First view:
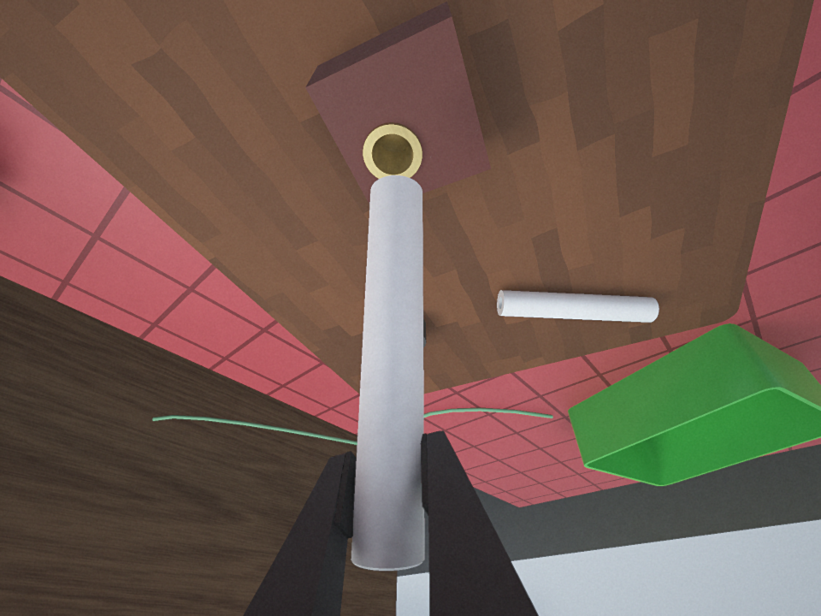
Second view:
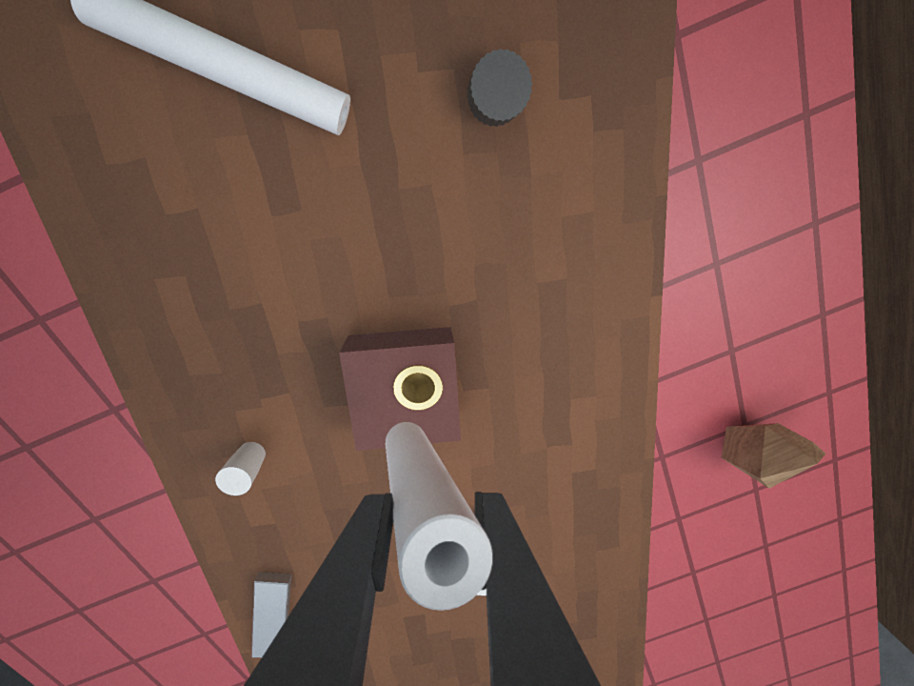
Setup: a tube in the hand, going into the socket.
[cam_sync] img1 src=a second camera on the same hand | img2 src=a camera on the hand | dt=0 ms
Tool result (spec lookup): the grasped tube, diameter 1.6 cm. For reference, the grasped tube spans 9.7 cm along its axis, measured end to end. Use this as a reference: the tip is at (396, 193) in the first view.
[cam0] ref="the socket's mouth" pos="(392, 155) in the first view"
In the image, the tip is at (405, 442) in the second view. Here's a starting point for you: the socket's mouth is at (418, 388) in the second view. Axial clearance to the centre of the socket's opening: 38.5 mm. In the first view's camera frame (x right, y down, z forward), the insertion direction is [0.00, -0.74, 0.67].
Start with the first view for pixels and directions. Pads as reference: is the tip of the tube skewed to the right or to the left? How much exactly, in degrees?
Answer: Right, 12°

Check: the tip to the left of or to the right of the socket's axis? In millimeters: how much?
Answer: Right, 2.3 mm

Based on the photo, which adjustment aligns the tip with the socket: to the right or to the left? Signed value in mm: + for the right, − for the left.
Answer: -2.3

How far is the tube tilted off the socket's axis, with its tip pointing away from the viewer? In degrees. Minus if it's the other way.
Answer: -22

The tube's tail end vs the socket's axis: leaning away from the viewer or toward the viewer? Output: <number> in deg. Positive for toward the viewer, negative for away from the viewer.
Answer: -22

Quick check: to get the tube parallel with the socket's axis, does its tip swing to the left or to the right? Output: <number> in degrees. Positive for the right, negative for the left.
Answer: +2

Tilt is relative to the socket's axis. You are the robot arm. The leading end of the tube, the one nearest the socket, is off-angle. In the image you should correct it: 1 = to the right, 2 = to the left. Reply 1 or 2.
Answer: 1

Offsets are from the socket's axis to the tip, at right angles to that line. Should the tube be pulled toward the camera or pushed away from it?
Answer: pushed

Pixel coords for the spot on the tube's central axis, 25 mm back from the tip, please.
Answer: (394, 265)

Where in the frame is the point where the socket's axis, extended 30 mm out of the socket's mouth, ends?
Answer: (389, 196)

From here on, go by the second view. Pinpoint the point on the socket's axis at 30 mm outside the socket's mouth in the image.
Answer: (417, 420)

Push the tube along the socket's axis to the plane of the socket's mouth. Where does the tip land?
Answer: (408, 397)

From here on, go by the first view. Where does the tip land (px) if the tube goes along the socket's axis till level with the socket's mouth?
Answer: (399, 139)

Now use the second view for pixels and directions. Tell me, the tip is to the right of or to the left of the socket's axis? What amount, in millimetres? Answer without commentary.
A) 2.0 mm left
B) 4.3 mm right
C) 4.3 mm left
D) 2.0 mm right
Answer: C

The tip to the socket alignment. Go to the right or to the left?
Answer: Right
